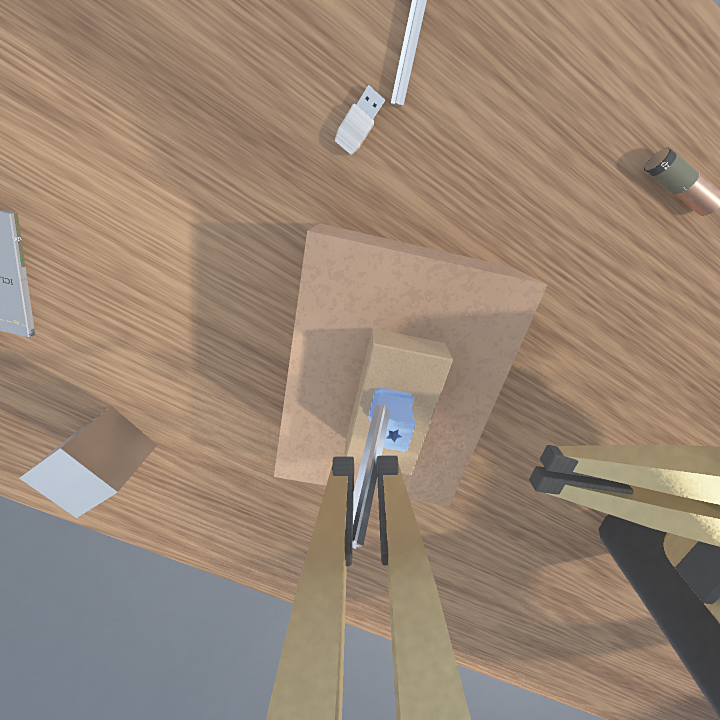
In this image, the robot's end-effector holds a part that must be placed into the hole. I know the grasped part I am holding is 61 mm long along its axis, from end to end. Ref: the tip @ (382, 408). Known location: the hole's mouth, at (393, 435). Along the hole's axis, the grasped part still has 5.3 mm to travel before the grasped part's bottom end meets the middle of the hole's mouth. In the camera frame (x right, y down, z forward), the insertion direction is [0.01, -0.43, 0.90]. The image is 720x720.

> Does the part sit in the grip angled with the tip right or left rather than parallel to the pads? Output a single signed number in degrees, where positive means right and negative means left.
13

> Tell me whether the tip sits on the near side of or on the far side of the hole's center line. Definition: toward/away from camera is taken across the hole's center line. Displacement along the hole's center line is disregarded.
near side

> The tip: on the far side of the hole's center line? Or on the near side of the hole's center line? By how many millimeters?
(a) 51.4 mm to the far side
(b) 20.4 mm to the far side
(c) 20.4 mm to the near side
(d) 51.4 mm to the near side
c

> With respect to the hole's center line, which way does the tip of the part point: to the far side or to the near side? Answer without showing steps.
near side

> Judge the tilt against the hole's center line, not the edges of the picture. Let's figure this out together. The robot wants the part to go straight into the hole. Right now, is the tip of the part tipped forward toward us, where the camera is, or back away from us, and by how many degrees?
Forward toward us, 15 degrees.
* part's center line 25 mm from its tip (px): (372, 453)
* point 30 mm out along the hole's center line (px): (398, 479)
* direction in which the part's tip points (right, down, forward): [0.21, -0.65, 0.73]
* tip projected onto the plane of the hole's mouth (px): (381, 402)
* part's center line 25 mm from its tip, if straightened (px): (384, 442)
